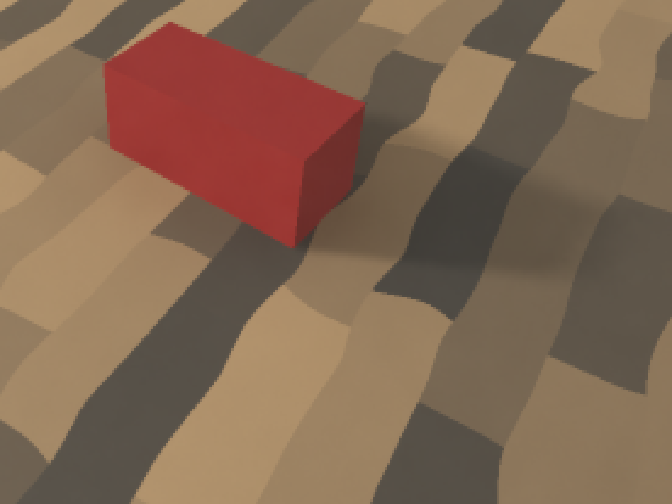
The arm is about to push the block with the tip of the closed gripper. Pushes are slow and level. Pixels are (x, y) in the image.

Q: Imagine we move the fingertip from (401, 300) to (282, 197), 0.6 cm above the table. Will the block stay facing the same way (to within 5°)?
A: Yes.
